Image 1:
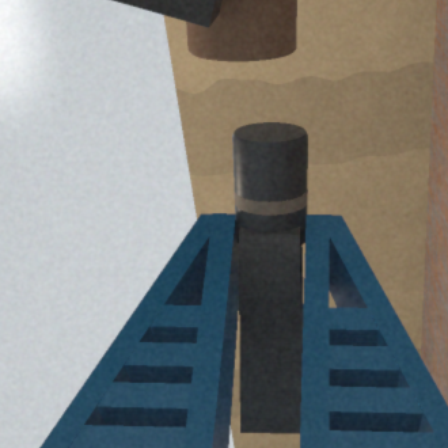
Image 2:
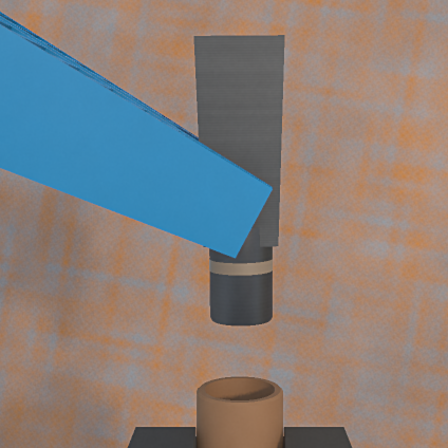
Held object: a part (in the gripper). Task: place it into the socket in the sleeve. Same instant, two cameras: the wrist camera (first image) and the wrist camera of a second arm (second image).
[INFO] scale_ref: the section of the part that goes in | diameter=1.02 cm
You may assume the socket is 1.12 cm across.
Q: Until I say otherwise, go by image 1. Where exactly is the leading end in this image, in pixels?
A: (270, 131)

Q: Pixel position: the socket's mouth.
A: (242, 51)

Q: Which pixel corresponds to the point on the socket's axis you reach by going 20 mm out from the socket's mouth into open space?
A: (247, 199)

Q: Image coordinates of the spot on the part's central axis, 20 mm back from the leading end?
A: (272, 267)

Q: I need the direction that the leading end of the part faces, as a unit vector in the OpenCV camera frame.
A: [-0.01, -0.88, -0.47]

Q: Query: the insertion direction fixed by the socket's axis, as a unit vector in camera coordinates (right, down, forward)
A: [-0.01, -0.88, -0.48]

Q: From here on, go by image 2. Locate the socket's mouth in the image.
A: (239, 388)

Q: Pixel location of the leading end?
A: (241, 319)

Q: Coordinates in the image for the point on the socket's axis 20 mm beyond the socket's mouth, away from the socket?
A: (239, 264)

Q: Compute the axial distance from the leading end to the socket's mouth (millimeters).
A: 10.5

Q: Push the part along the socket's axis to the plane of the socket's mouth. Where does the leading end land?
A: (241, 382)

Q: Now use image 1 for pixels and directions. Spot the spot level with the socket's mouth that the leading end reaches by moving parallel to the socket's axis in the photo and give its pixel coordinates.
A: (268, 50)

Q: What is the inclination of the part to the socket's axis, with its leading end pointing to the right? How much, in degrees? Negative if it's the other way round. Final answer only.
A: +0.1

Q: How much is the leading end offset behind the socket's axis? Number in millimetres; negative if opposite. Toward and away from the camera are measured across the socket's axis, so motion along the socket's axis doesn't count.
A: 0.0

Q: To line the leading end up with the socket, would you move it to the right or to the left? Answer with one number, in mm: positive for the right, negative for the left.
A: -3.3

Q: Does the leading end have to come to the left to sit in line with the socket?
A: yes

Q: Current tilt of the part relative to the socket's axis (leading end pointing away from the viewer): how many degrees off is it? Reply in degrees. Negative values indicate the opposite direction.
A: +0.4

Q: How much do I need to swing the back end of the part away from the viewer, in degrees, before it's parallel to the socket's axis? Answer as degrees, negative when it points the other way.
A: +0.4
